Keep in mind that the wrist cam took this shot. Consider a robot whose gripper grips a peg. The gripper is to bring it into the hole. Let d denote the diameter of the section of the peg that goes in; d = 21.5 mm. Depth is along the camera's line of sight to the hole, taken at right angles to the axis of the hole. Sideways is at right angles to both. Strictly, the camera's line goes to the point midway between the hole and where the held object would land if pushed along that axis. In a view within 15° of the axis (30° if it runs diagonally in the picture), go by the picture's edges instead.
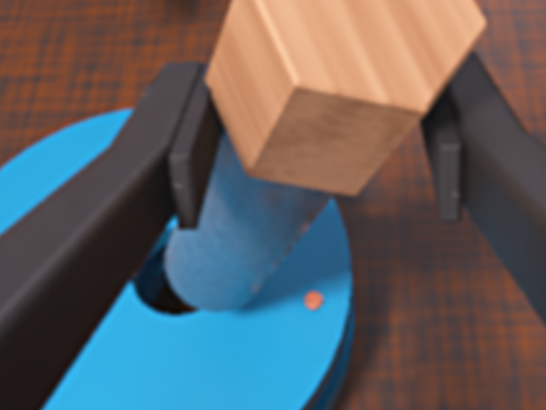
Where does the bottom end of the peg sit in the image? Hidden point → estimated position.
(215, 263)
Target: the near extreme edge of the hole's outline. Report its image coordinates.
(195, 312)
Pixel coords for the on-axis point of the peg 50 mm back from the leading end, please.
(262, 181)
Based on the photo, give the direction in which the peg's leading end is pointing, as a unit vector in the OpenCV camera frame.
[-0.24, 0.46, 0.85]
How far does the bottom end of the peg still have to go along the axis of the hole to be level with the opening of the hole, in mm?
13 mm
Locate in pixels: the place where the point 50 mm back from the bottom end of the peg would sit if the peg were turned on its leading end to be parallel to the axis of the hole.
(170, 121)
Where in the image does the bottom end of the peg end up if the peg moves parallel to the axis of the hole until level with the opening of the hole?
(224, 292)
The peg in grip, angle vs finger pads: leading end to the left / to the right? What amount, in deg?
Left, 17°
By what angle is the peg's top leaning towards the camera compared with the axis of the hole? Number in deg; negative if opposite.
19
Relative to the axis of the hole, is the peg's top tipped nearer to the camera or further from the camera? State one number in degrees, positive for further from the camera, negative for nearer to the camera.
-19
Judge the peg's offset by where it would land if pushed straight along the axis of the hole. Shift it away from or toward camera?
Away
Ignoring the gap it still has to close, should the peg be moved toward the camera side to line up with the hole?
No
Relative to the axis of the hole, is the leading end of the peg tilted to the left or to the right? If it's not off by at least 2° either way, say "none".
Left
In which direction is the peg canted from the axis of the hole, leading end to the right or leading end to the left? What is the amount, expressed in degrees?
Left, 13°
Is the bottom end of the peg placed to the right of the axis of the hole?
Yes
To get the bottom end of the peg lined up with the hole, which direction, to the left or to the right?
Left
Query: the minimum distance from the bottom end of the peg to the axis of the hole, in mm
12 mm
